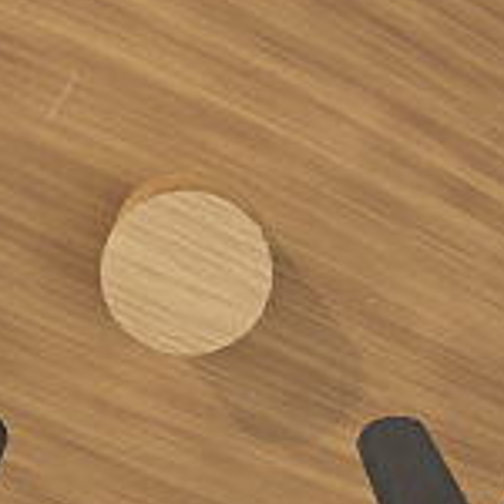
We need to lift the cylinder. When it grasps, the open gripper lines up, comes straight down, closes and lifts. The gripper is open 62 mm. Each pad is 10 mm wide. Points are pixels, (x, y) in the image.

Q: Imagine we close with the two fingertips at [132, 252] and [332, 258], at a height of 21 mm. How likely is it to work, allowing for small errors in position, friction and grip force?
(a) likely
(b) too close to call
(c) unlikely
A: c
